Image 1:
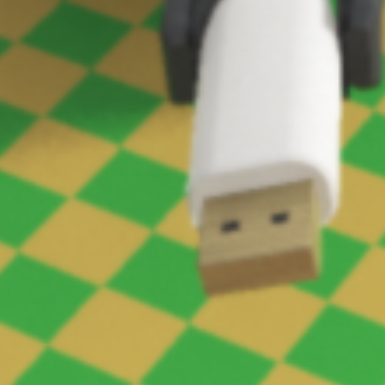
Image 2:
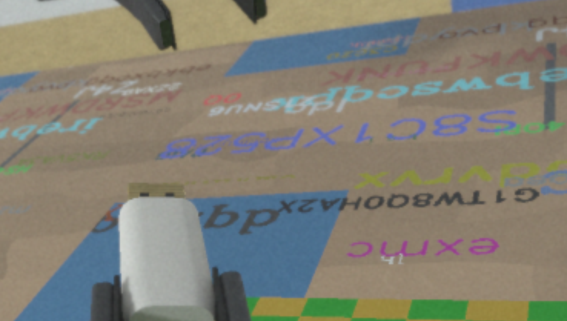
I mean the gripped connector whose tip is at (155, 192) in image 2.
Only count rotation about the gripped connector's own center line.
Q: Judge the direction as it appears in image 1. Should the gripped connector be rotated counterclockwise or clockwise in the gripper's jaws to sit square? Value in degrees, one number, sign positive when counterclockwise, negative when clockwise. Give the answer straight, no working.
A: -7
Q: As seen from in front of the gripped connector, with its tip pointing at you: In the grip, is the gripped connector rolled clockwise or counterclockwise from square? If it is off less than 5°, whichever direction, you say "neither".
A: Counterclockwise
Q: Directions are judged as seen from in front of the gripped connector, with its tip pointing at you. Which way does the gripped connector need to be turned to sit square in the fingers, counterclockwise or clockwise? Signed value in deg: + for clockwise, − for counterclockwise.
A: 7
